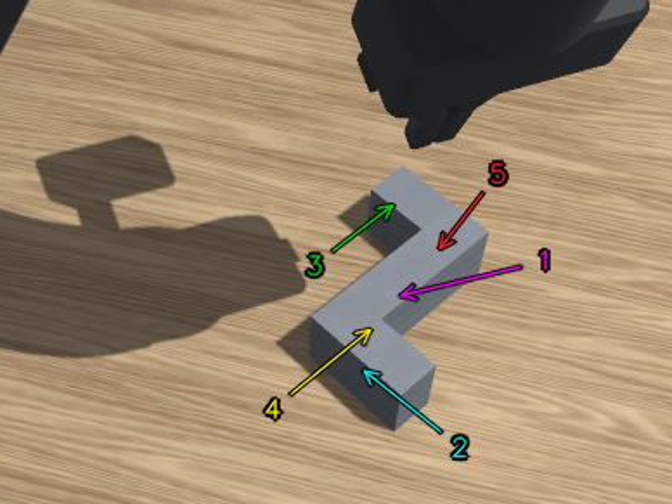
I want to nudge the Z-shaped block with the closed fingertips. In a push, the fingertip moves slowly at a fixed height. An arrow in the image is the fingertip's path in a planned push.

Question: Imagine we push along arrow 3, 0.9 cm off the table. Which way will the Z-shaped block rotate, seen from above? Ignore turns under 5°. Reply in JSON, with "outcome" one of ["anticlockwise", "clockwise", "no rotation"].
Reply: {"outcome": "clockwise"}
